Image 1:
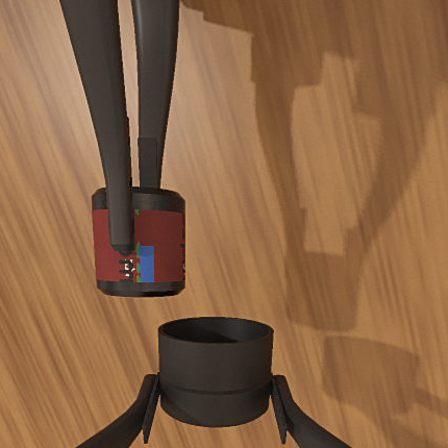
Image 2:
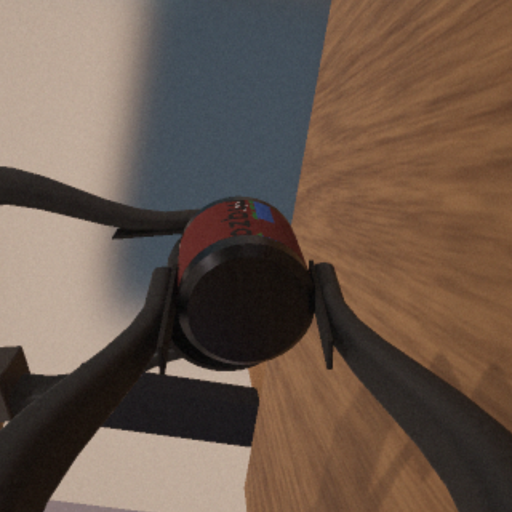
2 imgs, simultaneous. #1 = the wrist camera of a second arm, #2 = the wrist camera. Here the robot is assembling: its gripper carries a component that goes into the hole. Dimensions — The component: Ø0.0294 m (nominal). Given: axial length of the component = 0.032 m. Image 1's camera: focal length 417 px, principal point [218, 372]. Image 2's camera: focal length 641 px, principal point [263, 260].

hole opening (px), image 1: [215, 328]
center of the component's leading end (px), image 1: [141, 293]
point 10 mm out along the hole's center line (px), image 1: [216, 298]
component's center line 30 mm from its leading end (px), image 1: [139, 197]
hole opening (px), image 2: [226, 315]
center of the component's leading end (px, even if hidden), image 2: [237, 248]
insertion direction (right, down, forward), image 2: [-0.05, -0.44, 0.90]
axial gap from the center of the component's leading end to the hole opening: 10.4 mm
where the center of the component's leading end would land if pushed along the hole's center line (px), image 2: [237, 232]
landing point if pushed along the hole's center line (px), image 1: [143, 323]
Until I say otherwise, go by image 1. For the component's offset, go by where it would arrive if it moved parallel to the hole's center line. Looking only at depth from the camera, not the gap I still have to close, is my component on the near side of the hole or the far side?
It's on the far side.
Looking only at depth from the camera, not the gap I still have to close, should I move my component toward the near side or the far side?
Toward the near side.
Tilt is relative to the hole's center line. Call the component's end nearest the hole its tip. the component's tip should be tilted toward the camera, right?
no
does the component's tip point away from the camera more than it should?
no
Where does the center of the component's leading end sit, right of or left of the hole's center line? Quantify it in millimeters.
left, 24.7 mm
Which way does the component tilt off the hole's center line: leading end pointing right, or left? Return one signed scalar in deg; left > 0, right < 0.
1
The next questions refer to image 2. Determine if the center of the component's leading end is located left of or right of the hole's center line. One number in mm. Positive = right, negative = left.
3.2
